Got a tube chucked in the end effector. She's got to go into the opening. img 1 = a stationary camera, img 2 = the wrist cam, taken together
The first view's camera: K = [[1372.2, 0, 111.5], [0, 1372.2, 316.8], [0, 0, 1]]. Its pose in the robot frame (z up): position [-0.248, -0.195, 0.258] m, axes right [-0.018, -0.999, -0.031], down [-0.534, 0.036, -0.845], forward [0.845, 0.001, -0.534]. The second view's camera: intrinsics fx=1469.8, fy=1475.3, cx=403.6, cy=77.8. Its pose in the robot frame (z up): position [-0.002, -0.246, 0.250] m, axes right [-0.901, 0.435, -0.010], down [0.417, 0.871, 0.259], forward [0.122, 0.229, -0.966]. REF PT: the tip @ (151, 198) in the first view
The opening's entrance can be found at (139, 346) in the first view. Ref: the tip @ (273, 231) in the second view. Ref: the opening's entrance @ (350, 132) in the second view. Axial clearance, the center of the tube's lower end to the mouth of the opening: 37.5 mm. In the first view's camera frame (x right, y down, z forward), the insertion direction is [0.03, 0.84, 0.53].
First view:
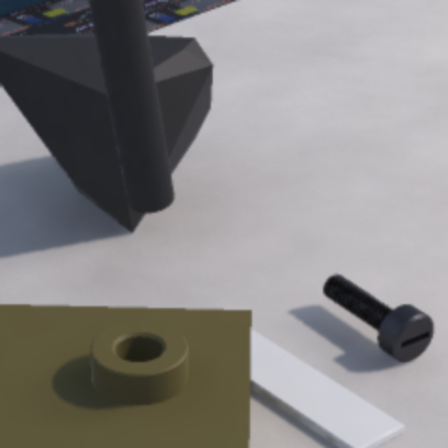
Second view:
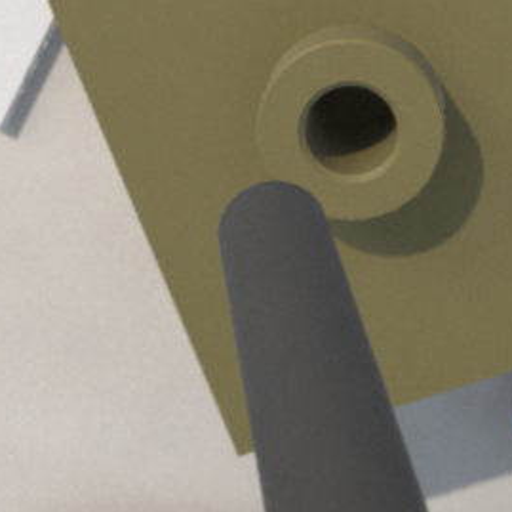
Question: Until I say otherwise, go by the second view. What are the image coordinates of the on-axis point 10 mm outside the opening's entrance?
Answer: (347, 157)

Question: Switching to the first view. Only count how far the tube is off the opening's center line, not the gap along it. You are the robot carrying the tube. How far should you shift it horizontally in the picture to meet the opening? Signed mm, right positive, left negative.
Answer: -4 mm

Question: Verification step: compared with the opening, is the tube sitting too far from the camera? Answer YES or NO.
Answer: YES

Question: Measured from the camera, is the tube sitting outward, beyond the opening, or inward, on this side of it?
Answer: Outward

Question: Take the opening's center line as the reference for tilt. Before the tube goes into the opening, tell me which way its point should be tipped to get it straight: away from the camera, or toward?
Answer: Toward

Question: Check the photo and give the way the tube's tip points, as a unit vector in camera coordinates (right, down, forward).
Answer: [0.16, 0.74, 0.65]

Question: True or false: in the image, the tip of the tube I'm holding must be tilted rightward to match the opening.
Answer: False

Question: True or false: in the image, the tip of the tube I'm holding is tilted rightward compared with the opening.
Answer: True

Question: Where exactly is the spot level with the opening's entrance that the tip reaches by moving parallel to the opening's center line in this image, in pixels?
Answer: (153, 335)

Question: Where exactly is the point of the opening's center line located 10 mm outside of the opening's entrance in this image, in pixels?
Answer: (138, 311)

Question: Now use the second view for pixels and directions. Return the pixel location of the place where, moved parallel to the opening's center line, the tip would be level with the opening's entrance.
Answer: (302, 123)

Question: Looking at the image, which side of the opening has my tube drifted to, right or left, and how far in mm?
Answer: Left, 6 mm

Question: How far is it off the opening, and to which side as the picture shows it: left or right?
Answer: 6 mm to the left
